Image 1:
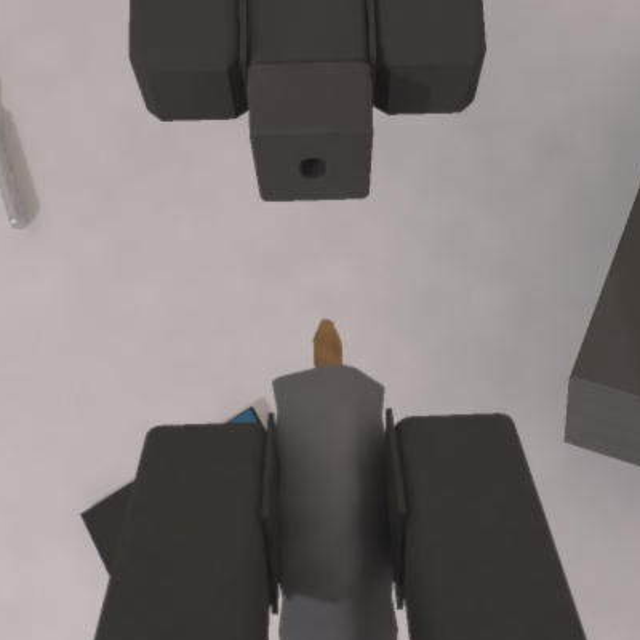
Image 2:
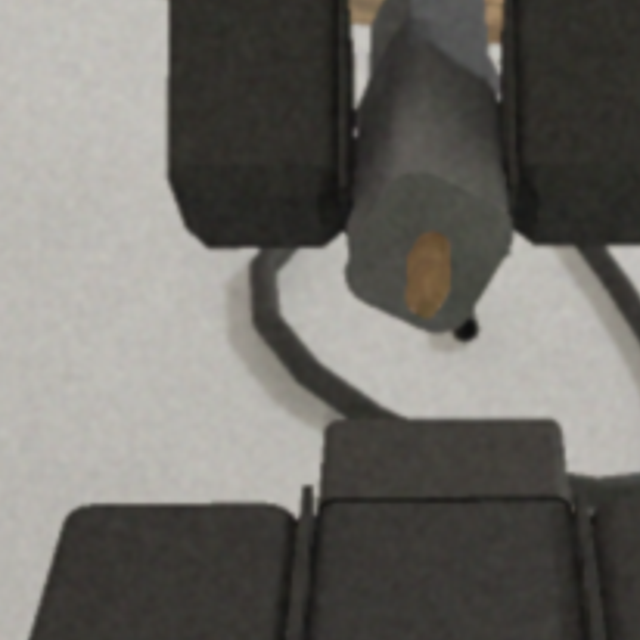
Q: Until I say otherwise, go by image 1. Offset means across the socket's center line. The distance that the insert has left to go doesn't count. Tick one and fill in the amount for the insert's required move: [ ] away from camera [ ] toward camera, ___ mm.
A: Away from camera, 4.0 mm

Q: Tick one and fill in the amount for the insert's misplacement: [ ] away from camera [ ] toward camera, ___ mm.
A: Toward camera, 4.0 mm

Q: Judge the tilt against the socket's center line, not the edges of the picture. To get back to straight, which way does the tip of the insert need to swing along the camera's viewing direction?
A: Toward the camera

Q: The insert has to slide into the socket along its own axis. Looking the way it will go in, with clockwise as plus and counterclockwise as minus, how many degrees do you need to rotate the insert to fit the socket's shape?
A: +28.7°

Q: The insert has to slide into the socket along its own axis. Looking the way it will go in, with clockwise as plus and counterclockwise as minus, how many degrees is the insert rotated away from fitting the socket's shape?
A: -28.7°

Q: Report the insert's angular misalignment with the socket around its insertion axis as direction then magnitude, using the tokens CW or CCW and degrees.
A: CCW 28.7

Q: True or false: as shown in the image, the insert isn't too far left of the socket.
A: True

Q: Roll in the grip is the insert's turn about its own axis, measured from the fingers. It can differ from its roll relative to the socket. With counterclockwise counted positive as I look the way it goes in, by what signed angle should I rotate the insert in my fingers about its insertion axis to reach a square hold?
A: -28.7°

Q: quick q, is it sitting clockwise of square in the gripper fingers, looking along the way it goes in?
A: no

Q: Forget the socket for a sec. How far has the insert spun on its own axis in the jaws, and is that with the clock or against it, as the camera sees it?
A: 28.7 degrees against the clock
